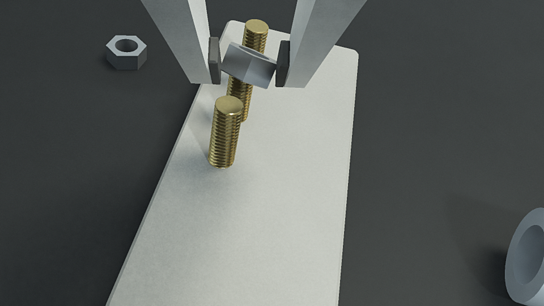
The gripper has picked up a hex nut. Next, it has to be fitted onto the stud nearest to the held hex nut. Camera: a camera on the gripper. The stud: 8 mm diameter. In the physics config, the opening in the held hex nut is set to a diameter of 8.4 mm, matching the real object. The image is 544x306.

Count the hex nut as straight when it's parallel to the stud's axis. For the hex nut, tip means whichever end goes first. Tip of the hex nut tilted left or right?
Left

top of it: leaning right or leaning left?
right

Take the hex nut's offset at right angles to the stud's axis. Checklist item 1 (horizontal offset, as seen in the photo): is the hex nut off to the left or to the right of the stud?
Right

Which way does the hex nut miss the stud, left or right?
right

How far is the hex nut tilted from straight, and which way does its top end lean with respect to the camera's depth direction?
29 degrees, top end away from the camera

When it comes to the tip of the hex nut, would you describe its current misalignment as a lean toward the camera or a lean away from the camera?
Toward
